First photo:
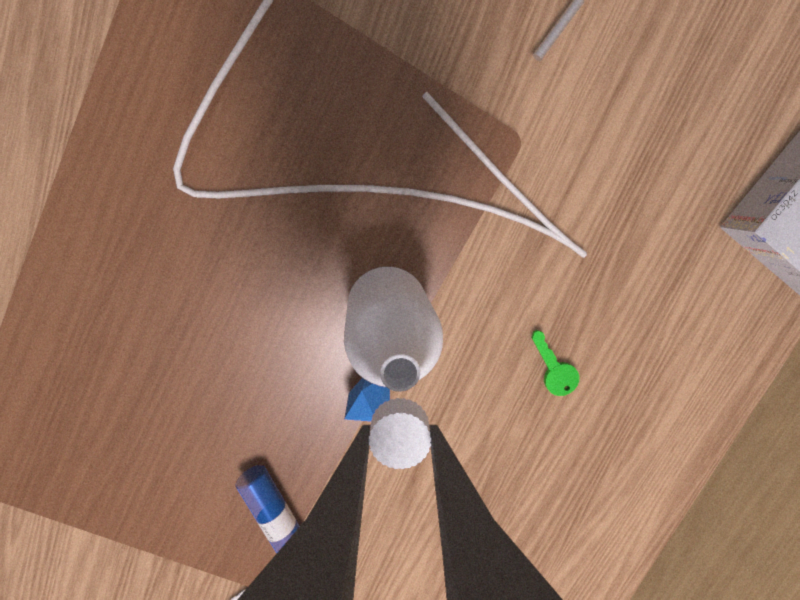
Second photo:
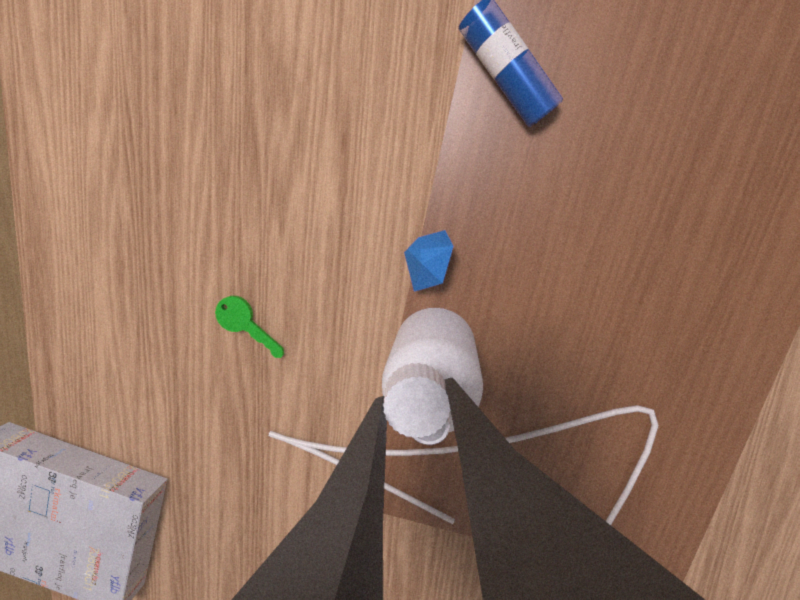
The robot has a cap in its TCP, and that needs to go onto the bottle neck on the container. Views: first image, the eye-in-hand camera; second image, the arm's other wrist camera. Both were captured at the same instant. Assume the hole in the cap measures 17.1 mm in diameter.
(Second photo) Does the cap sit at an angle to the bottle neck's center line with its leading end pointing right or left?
Left
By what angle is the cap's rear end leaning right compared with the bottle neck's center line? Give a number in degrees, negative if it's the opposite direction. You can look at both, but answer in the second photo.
5.3
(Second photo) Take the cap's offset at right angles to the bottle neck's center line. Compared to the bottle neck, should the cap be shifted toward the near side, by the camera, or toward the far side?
Toward the far side, 17.2 mm.
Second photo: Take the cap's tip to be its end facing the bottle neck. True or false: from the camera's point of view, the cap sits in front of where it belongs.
True
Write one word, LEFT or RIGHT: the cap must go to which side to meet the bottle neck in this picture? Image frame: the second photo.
RIGHT
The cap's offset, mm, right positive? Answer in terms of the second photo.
-6.1 mm
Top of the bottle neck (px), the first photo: x=400, y=373
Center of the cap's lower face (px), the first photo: x=399, y=424
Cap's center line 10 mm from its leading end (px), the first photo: x=399, y=438
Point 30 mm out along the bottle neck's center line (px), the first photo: x=407, y=411
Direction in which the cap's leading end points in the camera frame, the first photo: [0.00, -0.22, 0.97]
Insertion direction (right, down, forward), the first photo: [-0.08, -0.27, 0.96]
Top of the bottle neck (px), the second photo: x=428, y=426
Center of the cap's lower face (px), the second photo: x=416, y=391
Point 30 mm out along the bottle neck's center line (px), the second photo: x=424, y=471
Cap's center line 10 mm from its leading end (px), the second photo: x=416, y=404
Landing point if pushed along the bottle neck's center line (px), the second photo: x=417, y=383
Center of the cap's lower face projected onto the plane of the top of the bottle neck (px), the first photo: x=398, y=414
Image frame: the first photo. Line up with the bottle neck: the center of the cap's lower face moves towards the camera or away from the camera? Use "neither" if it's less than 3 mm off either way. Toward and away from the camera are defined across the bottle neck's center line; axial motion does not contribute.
Towards
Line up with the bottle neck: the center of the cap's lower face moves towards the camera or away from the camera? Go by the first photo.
Towards
